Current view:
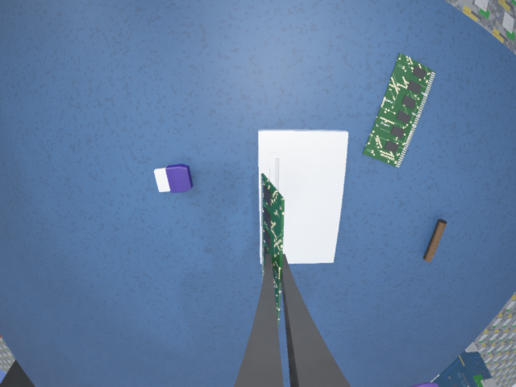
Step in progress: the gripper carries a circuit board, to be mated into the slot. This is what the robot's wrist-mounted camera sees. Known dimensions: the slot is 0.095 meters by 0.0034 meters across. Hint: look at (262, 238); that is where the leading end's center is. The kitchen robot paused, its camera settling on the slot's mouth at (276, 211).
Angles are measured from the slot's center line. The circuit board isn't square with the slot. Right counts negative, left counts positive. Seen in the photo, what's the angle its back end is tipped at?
-16°

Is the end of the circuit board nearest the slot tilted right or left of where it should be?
left

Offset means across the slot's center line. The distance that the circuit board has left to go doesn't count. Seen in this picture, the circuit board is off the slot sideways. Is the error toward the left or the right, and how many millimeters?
Toward the left, 10.8 mm

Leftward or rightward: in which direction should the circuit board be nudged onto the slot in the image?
Rightward

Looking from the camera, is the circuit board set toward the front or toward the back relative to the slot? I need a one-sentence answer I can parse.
It is set toward the front.

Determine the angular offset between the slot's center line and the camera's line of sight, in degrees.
28°

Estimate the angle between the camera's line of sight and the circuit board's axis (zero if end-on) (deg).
36°

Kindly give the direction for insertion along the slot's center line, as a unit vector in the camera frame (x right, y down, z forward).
[0.04, -0.41, 0.91]

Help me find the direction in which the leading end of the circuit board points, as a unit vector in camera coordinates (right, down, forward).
[-0.24, -0.39, 0.89]

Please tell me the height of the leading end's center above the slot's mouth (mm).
56.1 mm

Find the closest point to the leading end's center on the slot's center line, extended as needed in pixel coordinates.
(278, 249)

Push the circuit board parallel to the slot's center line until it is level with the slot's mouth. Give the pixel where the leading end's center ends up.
(264, 202)

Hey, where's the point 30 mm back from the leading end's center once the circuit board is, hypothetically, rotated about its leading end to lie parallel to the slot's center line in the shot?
(261, 267)

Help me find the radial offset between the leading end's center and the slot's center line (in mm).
13.8 mm
